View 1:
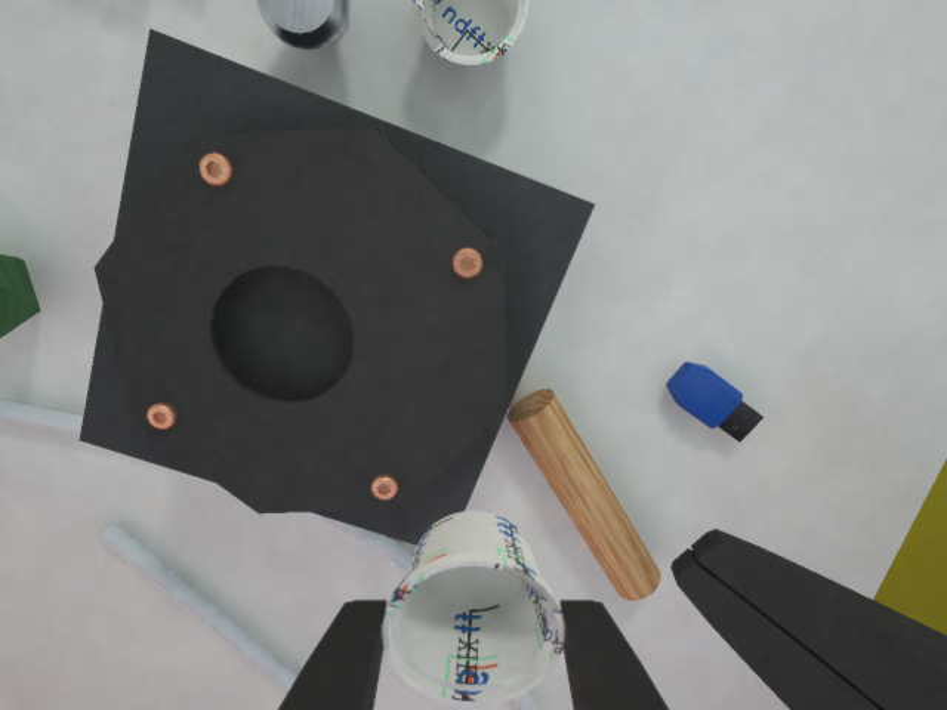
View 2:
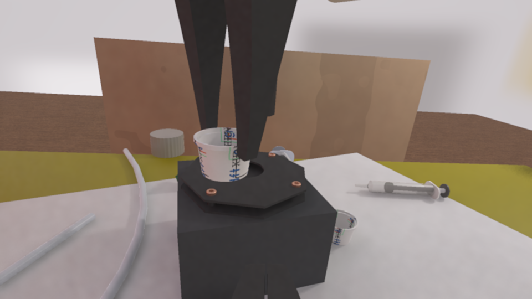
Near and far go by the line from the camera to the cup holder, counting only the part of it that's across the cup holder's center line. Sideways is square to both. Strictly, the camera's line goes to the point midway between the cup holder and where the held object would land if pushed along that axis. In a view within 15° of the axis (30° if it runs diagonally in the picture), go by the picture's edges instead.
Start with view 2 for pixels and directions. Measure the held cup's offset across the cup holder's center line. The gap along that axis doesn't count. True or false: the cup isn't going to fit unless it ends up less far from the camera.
False

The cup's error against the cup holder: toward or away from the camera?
Toward

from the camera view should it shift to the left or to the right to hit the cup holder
to the right

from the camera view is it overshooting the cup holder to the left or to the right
to the left
